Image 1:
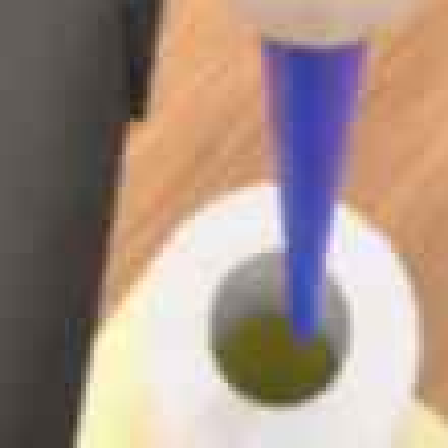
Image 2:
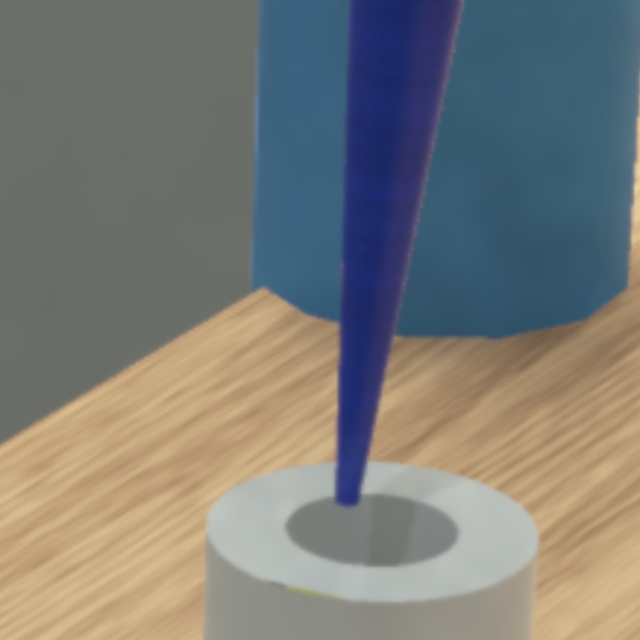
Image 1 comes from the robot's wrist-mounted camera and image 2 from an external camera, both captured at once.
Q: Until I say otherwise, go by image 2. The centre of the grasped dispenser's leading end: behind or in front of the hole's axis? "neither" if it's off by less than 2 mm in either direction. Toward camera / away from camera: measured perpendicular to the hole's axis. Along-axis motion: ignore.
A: neither
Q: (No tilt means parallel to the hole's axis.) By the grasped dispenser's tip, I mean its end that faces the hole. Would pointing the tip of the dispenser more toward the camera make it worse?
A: No
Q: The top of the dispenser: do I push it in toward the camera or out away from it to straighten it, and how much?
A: Out away from the camera, 2 degrees
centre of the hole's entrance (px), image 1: [280, 325]
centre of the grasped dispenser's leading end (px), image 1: [302, 324]
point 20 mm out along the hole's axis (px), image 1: [296, 211]
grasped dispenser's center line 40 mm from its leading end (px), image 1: [313, 44]
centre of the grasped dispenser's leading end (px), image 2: [346, 501]
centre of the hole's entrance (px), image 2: [372, 529]
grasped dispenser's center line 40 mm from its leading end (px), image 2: [403, 22]
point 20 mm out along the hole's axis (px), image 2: [383, 292]
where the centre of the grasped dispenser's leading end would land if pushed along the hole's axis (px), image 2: [345, 526]
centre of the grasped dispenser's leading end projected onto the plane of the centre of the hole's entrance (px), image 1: [300, 335]
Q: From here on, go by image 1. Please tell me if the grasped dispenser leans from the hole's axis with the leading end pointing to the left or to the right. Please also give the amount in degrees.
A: right, 4 degrees
